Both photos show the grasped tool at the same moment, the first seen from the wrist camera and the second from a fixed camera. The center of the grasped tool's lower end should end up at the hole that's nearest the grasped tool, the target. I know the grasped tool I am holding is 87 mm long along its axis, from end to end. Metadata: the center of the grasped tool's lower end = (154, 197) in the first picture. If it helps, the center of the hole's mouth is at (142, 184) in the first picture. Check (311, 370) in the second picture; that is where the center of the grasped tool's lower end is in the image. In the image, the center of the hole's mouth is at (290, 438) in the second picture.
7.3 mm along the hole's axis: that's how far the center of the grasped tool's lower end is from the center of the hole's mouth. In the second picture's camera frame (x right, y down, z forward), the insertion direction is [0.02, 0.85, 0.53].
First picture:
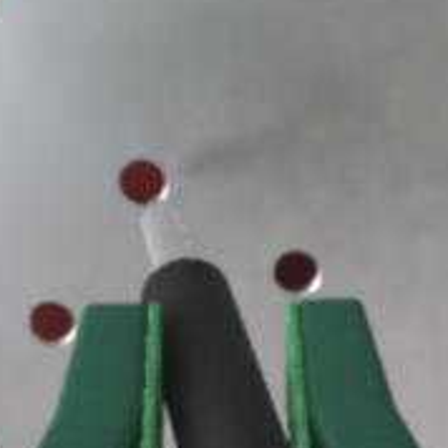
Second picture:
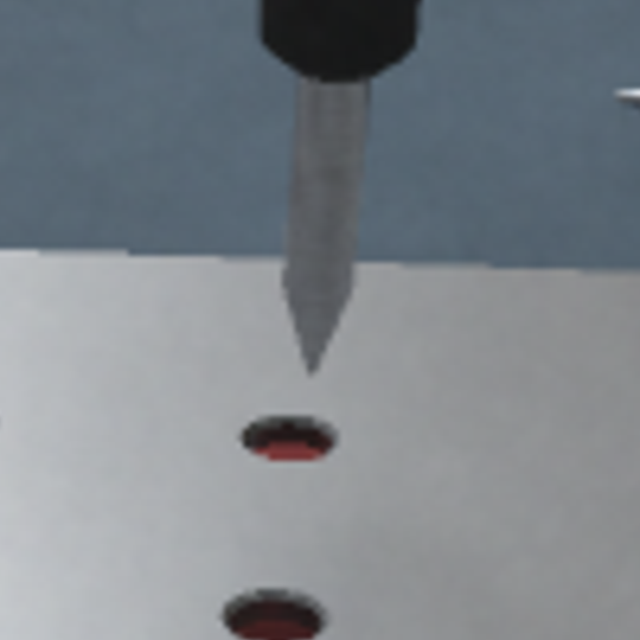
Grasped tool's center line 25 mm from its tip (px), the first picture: (177, 272)
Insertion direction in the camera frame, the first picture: [-0.01, -0.44, 0.90]

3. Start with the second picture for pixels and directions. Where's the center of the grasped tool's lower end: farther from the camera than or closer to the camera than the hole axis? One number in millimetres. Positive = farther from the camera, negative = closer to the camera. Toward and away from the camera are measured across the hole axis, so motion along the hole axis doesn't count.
-1.6
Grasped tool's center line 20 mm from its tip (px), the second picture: (326, 170)

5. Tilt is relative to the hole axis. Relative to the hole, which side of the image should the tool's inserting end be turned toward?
Right
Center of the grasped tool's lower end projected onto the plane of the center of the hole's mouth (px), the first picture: (155, 181)

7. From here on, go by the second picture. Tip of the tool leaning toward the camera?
No
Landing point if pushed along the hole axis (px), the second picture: (308, 447)
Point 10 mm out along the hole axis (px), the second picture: (294, 332)
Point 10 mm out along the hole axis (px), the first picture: (139, 207)
